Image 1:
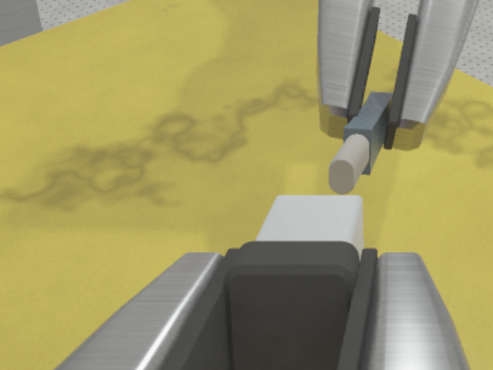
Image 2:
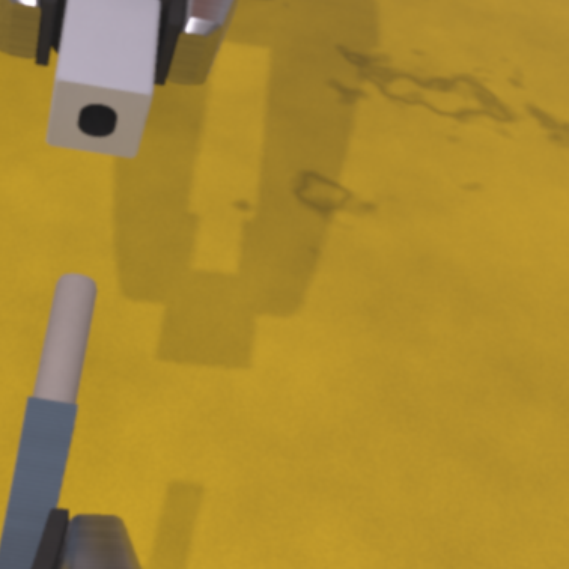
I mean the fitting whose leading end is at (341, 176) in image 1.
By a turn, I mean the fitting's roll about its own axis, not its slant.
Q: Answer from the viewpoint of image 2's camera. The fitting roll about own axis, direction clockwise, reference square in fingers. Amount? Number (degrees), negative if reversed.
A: +8
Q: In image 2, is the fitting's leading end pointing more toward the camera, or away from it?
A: Away
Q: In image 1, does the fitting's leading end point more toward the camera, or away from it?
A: Toward
